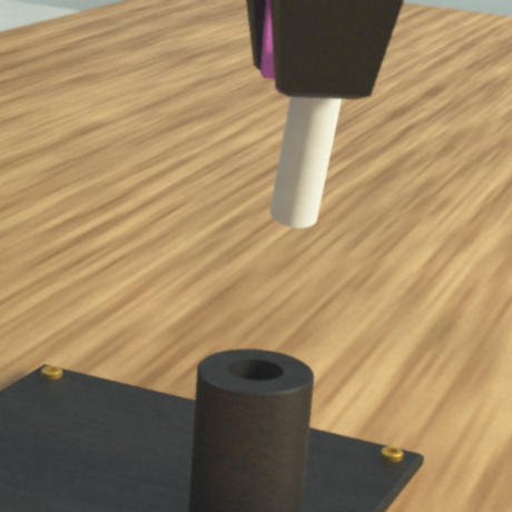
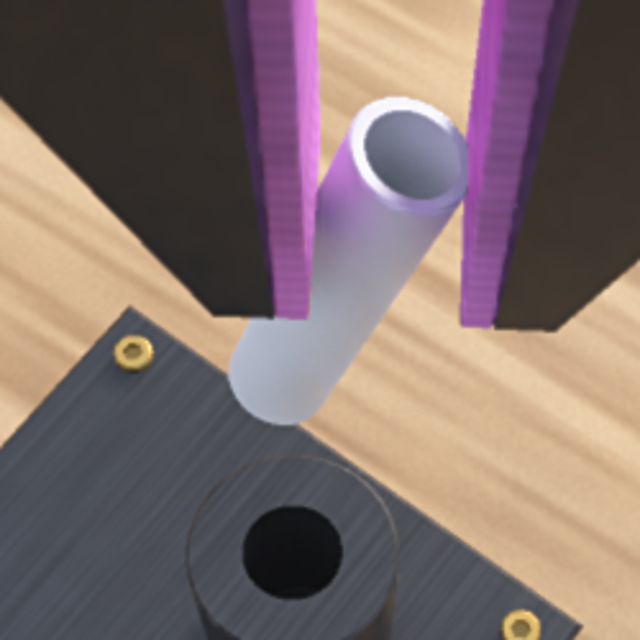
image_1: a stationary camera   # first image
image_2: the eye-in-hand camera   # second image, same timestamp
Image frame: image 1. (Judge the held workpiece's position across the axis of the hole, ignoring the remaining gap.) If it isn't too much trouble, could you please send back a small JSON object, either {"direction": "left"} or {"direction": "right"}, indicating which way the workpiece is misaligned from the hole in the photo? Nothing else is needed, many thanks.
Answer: {"direction": "right"}

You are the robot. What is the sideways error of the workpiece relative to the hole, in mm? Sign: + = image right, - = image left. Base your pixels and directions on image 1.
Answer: +4.4 mm

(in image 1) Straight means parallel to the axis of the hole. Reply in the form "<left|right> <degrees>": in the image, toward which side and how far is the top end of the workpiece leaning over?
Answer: right 5.1

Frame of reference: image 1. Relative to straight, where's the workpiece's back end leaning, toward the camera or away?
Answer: It's leaning toward the camera.

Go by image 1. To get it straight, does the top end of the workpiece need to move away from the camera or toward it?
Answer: Away

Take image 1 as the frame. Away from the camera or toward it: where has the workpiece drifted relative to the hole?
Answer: Away from it
